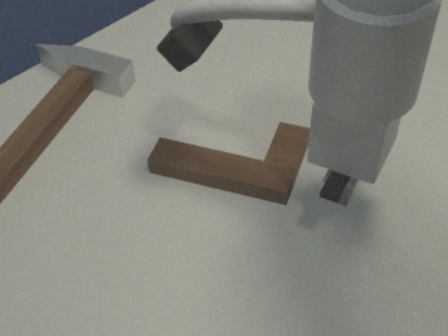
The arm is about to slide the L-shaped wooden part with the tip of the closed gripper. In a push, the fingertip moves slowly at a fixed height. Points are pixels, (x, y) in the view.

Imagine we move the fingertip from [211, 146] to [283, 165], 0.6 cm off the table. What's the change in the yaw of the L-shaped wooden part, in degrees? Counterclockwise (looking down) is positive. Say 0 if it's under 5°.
-9
